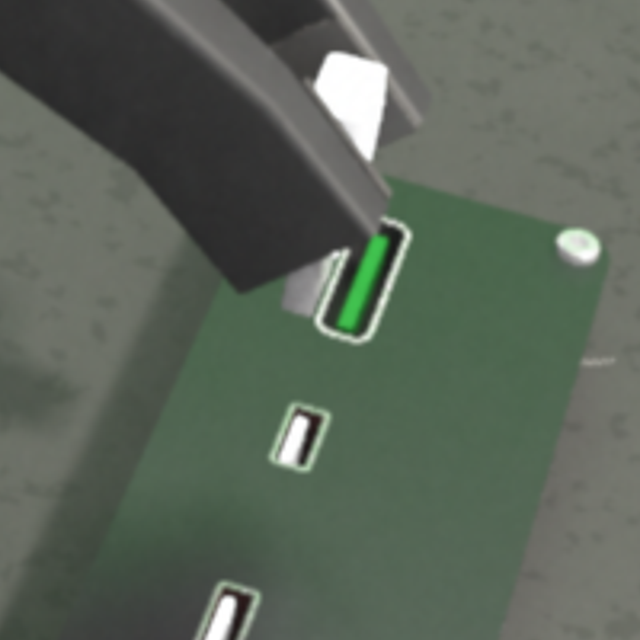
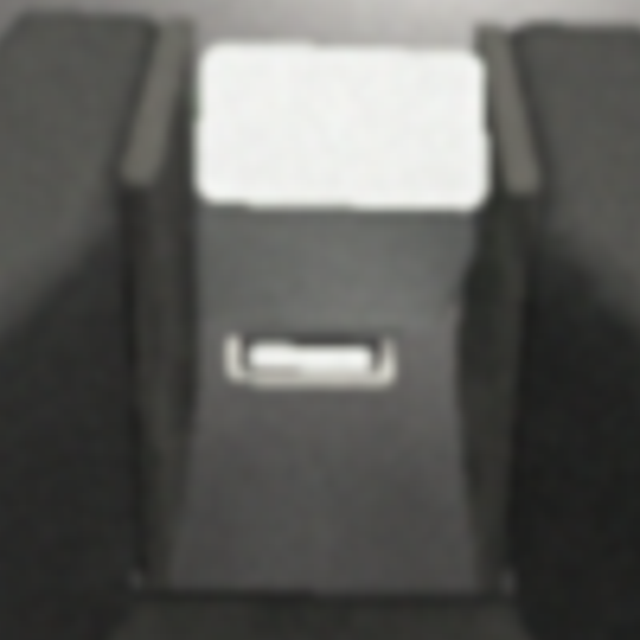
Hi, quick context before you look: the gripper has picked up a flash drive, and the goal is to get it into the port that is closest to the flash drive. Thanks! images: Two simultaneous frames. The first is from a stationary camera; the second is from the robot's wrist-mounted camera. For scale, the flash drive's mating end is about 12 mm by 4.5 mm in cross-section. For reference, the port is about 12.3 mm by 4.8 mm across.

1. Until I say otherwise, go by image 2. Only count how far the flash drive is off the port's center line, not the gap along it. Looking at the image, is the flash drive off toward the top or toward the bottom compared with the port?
It's off toward the bottom of the image.
